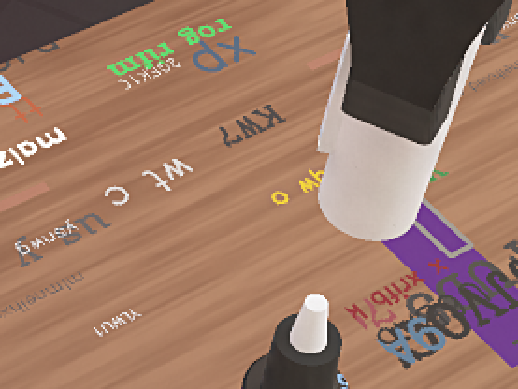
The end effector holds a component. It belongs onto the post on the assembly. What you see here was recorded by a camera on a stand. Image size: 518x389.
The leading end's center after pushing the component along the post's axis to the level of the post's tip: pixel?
(339,314)
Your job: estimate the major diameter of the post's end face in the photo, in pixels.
23 px
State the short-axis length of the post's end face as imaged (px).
17 px
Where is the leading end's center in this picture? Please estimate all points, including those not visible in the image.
(367,203)
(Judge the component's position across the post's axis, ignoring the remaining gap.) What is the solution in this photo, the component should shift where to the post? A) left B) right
A
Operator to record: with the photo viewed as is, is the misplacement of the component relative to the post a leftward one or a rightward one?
Rightward
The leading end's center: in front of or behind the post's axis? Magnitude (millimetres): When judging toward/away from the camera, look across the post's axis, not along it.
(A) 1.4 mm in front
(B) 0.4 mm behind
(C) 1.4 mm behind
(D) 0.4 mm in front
A
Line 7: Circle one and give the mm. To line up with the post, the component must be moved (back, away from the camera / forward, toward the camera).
Back, away from the camera, 1.4 mm
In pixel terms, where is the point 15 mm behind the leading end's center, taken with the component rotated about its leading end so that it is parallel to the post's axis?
(383,135)
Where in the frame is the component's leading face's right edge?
(415,216)
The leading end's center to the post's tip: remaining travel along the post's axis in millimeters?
27.3 mm
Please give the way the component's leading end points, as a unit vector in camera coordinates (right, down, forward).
[-0.14, 0.60, 0.79]
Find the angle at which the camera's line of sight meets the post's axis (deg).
42°
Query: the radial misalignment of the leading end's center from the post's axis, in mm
4.6 mm
